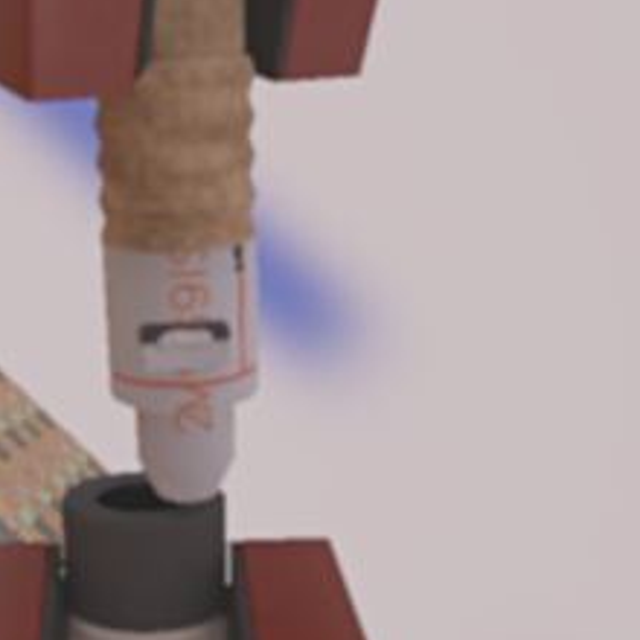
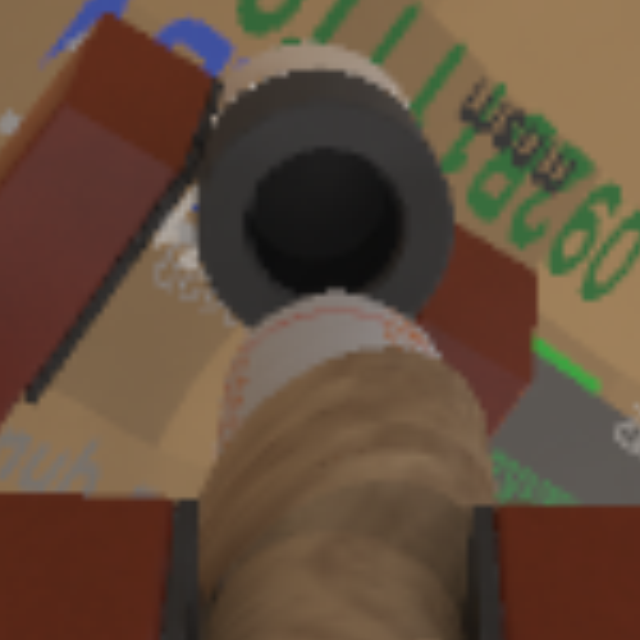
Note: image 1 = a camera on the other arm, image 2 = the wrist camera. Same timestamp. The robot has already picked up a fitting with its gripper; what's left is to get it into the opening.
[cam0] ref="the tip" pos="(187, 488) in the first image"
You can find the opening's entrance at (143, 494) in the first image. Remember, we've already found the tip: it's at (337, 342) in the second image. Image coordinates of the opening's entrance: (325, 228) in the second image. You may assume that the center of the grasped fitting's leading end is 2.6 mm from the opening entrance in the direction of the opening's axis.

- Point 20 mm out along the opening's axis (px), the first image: (139, 312)
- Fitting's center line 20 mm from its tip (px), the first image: (180, 297)
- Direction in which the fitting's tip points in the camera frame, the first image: [0.06, 0.96, 0.29]
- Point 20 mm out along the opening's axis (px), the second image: (346, 313)
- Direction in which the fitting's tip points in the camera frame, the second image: [0.06, -0.26, 0.96]
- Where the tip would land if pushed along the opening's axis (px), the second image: (334, 330)
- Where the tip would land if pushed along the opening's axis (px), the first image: (187, 512)

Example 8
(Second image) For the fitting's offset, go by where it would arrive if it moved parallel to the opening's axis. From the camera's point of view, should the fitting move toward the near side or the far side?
Toward the near side.

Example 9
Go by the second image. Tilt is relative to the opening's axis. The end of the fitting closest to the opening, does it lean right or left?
It leans right.

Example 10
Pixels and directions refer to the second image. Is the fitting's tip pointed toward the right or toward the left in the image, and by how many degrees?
Toward the right, 5°

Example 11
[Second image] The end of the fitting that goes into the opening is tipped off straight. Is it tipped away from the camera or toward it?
toward
